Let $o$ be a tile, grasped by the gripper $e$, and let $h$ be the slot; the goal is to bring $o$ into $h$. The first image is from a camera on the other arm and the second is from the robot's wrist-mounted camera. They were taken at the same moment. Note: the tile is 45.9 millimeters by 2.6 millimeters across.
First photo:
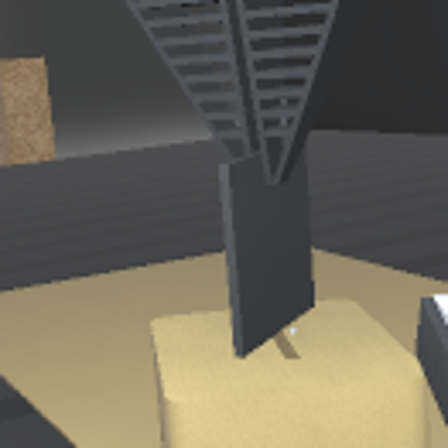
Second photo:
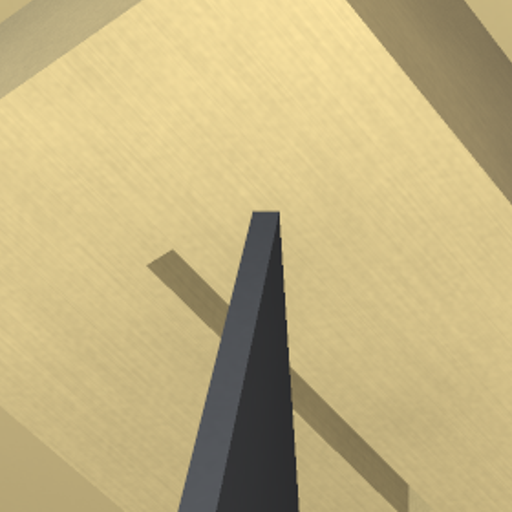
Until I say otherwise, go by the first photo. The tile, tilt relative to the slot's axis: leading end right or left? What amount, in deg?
1° right
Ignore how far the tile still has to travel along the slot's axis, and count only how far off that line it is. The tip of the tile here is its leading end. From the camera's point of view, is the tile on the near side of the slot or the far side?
The near side.
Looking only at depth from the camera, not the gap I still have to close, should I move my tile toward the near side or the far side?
Toward the far side.
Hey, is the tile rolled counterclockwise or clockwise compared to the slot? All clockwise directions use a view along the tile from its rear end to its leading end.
clockwise
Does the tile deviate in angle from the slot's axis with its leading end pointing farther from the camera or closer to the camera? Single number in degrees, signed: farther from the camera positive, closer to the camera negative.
+1
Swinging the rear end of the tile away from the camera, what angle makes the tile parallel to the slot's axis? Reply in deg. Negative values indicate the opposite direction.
+1
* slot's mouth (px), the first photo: (276, 333)
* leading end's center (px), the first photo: (277, 330)
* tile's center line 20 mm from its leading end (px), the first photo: (272, 258)
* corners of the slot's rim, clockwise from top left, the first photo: (256, 312), (268, 311), (300, 358), (286, 359)
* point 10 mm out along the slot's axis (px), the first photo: (274, 297)
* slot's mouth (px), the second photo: (299, 395)
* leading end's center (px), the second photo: (279, 387)
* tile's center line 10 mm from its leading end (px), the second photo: (267, 459)
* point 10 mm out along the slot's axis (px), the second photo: (289, 468)
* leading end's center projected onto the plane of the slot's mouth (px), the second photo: (281, 375)
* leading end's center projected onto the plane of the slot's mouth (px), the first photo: (278, 337)
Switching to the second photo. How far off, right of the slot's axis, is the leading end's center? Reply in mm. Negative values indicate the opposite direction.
-2.3
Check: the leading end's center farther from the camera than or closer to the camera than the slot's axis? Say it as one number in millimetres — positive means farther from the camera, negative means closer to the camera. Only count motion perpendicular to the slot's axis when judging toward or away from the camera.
-2.7
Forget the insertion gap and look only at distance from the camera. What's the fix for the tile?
Move it away from the camera.
